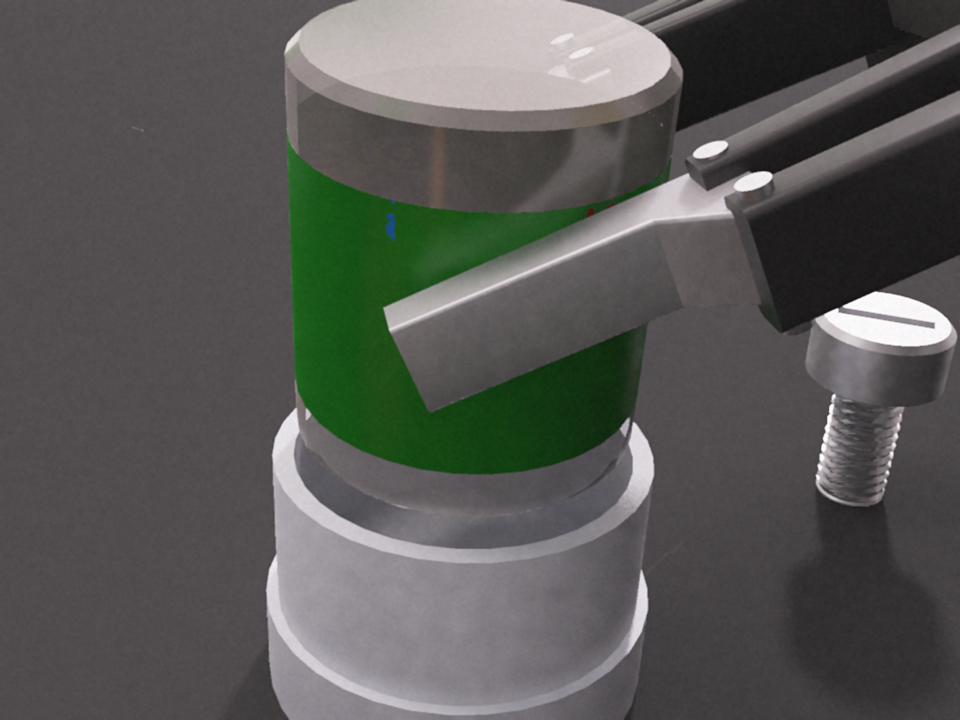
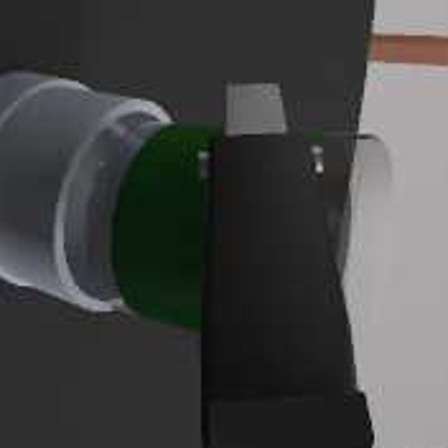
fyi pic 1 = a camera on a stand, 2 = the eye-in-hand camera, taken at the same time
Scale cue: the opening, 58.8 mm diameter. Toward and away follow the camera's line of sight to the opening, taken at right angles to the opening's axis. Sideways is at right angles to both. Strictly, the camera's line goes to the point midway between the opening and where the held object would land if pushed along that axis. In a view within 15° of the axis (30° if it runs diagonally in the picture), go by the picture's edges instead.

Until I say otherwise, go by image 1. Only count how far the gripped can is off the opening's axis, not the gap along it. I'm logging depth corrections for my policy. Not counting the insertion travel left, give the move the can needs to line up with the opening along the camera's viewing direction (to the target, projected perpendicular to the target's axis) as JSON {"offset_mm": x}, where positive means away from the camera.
{"offset_mm": -2.0}
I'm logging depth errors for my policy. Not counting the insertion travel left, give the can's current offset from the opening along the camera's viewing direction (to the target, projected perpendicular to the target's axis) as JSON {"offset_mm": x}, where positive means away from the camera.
{"offset_mm": 2.0}
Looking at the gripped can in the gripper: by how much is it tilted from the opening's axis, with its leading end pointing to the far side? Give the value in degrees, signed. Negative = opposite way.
4.8
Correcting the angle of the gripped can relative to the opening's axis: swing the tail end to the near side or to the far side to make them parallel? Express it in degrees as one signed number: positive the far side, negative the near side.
4.8
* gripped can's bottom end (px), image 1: (464, 418)
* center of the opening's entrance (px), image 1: (464, 448)
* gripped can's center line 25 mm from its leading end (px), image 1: (471, 292)
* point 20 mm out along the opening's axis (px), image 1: (468, 345)
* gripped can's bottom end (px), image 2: (143, 217)
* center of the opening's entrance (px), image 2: (128, 208)
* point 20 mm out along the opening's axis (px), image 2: (189, 223)
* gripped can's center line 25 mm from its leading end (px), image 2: (221, 231)
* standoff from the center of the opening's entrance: 4.9 mm
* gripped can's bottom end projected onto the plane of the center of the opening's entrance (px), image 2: (129, 213)
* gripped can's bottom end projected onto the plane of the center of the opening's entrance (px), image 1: (463, 442)
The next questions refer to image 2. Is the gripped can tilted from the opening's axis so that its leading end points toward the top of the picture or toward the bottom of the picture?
down
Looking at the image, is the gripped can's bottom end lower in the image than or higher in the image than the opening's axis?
lower
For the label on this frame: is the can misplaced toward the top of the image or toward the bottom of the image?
Bottom
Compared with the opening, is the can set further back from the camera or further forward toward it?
Further back
